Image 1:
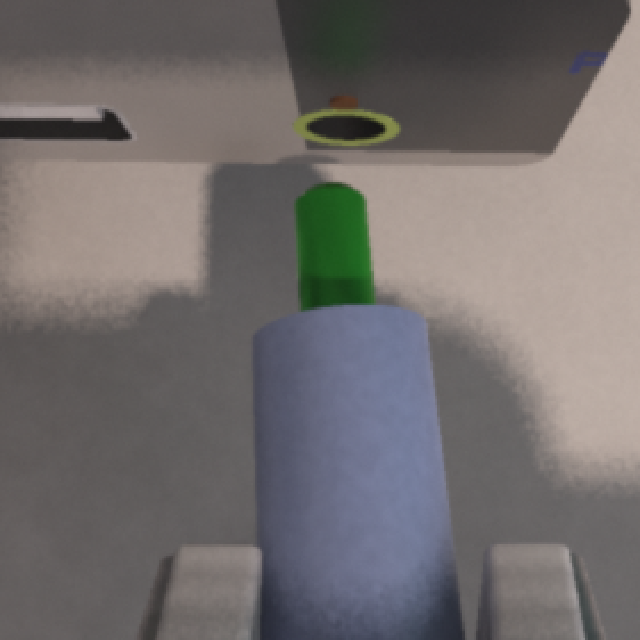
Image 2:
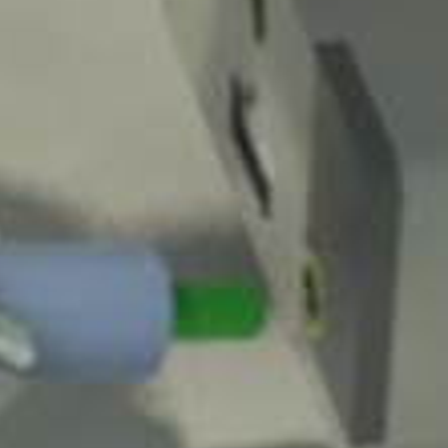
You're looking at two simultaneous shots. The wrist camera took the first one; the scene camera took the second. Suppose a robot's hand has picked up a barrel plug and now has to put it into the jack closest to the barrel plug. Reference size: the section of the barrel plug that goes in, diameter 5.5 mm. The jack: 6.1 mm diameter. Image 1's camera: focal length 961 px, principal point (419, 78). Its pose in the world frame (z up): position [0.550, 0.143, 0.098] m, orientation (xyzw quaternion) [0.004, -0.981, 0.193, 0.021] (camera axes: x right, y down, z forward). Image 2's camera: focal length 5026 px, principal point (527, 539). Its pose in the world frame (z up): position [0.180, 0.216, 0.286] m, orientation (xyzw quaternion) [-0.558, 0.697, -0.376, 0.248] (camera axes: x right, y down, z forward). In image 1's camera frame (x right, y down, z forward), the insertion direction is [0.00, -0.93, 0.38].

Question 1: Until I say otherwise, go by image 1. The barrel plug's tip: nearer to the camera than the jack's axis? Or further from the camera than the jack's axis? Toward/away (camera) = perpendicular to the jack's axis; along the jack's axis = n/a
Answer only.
further

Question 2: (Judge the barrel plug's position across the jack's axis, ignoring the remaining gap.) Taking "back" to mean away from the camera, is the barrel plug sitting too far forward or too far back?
too far back

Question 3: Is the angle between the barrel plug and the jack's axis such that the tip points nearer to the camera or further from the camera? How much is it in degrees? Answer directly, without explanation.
10° further

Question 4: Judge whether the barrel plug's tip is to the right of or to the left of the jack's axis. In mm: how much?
1 mm left

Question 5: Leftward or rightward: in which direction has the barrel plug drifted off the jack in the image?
Leftward
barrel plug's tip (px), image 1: (329, 193)
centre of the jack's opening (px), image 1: (346, 128)
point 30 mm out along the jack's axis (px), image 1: (332, 566)
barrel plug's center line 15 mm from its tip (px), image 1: (344, 391)
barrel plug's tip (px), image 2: (258, 311)
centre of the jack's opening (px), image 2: (310, 294)
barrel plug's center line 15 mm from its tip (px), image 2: (105, 312)
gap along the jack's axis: 5 mm
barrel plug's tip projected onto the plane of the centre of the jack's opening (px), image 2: (306, 307)
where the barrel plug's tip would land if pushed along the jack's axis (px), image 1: (331, 137)
